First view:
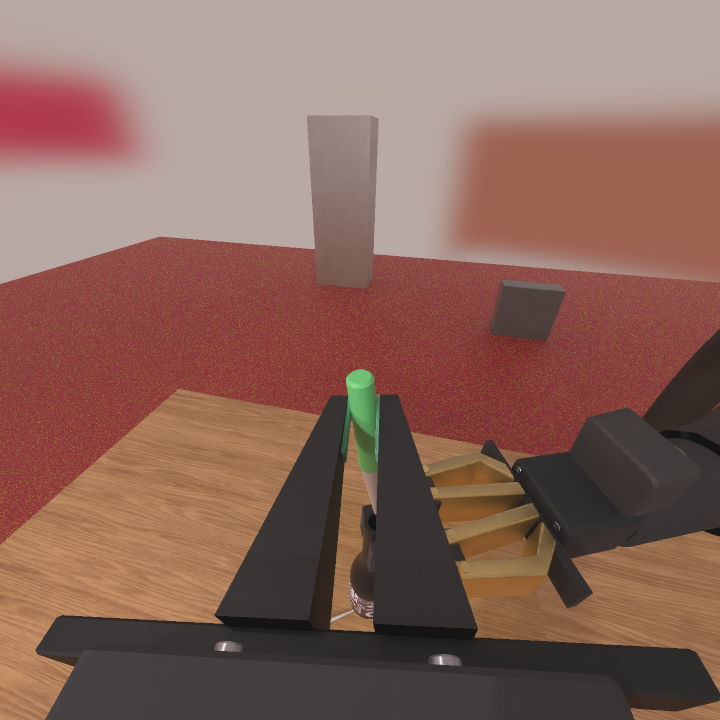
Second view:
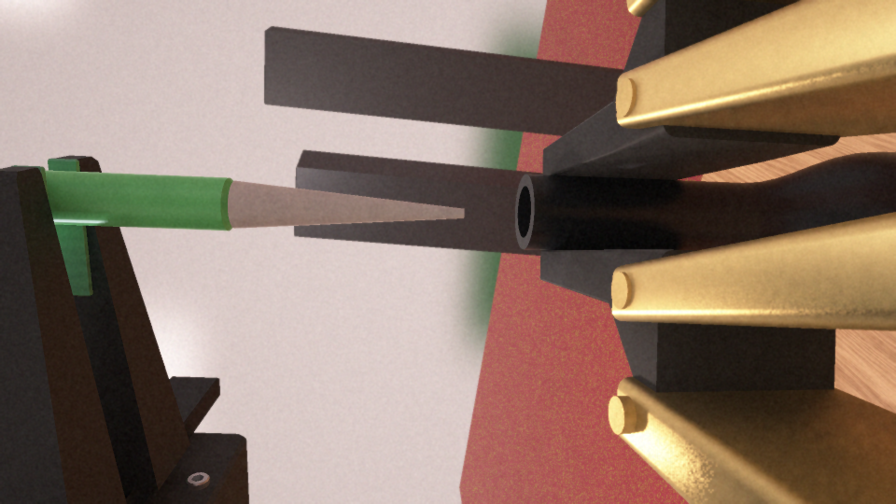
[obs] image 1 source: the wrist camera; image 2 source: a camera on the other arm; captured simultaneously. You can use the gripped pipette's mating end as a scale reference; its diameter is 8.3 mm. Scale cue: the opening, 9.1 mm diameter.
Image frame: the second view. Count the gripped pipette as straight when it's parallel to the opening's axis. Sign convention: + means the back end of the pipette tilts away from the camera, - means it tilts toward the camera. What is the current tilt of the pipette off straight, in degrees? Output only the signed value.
+6.6
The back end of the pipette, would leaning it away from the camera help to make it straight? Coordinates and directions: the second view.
No
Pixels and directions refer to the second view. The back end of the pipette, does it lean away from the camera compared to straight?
Yes
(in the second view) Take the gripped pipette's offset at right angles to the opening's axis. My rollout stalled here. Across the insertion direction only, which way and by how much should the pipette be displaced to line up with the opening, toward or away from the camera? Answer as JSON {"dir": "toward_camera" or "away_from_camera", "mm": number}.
{"dir": "toward_camera", "mm": 1.3}
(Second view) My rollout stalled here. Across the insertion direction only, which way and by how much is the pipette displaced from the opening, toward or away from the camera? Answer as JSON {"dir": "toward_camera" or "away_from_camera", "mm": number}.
{"dir": "away_from_camera", "mm": 1.3}
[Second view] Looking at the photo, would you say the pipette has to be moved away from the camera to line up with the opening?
No
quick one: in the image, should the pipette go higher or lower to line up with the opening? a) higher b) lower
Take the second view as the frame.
a
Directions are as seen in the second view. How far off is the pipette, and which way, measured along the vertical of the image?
0.6 mm toward the bottom
